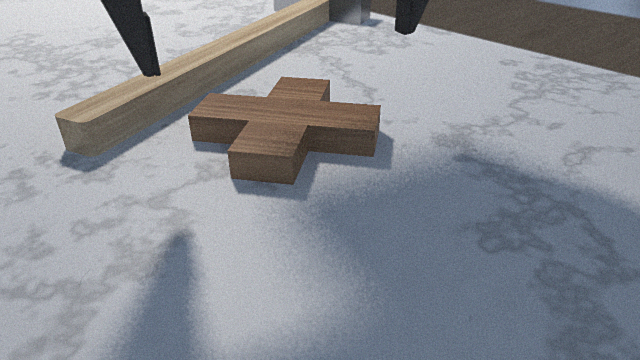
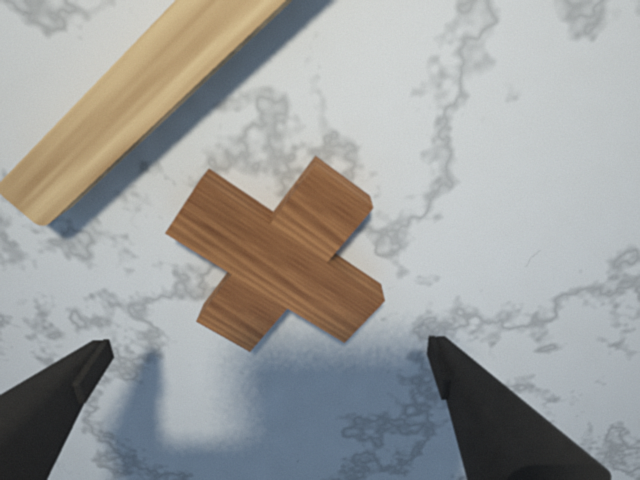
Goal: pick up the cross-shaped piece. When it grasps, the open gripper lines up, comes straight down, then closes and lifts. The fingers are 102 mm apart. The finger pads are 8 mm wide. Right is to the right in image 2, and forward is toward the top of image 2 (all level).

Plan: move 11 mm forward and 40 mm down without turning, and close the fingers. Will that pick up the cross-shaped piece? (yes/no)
yes
